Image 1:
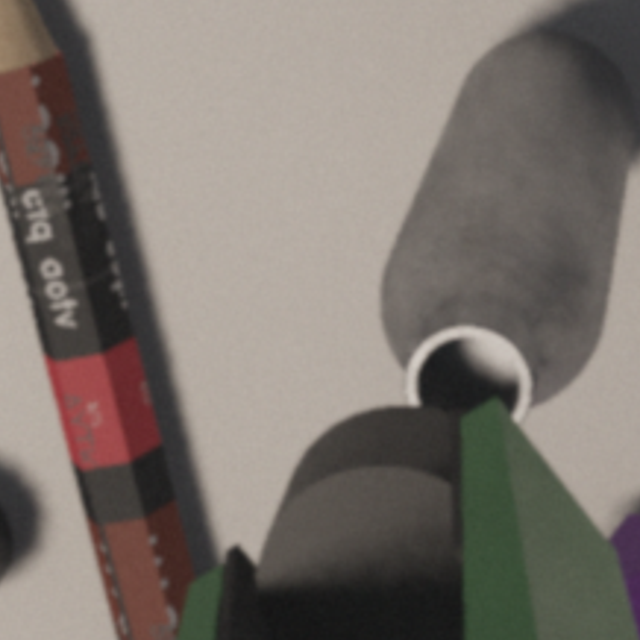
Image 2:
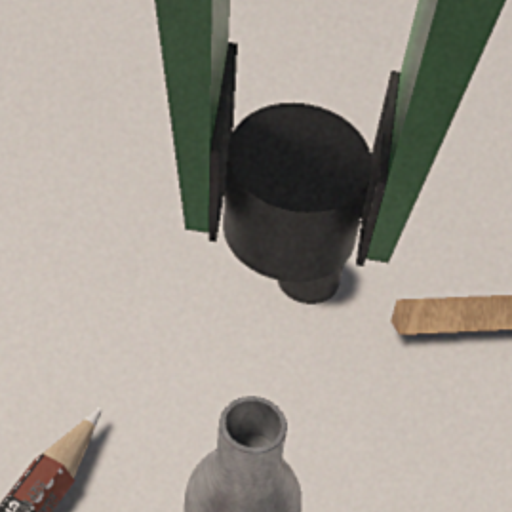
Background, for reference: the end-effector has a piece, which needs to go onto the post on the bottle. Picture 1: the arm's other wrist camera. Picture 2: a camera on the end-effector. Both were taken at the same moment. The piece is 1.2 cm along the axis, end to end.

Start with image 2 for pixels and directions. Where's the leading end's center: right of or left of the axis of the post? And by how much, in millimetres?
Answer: Right, 1.4 mm

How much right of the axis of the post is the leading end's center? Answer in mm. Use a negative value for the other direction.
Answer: 1.4

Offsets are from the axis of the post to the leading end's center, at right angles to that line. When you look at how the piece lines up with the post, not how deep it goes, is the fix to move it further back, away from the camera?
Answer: No
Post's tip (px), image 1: (468, 387)
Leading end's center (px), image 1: (406, 520)
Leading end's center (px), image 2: (289, 230)
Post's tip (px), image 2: (253, 423)
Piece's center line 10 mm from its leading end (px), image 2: (298, 167)
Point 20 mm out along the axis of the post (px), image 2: (263, 339)
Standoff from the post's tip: 37.5 mm
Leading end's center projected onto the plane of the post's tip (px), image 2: (265, 408)
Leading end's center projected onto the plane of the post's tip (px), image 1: (460, 346)
